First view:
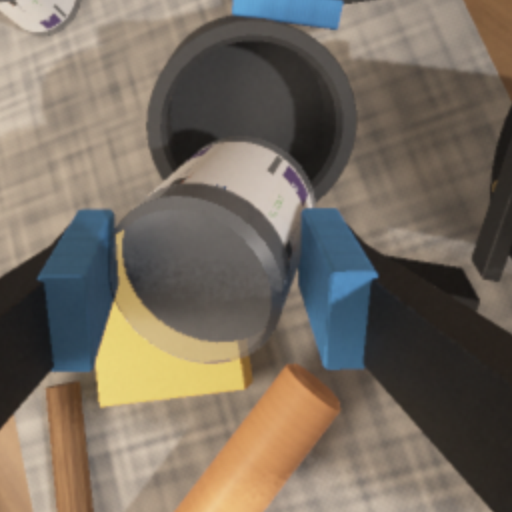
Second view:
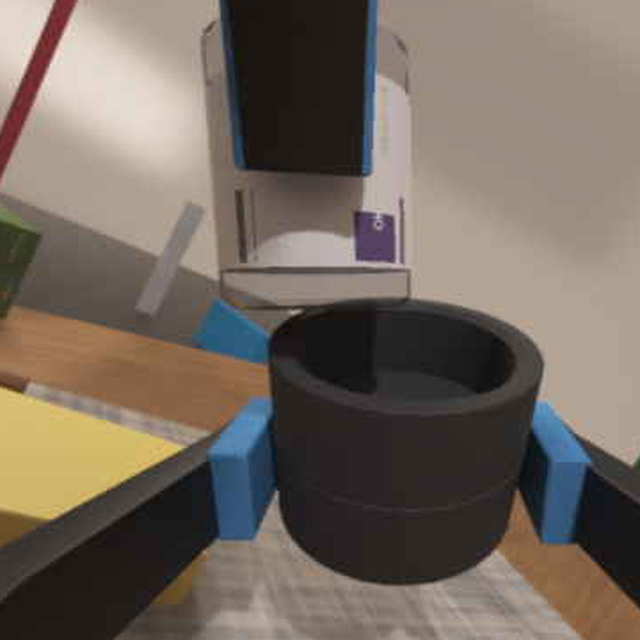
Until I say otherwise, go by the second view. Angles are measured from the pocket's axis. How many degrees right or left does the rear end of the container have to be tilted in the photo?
3° right.
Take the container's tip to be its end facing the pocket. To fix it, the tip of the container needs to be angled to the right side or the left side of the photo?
It needs to be angled to the left side.
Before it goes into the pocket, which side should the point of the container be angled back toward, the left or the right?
It should be angled back toward the left.
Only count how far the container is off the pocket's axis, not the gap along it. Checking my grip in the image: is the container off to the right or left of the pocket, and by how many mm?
Left, 19.1 mm
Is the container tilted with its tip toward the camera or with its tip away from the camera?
It's tilted 18° with its tip toward the camera.
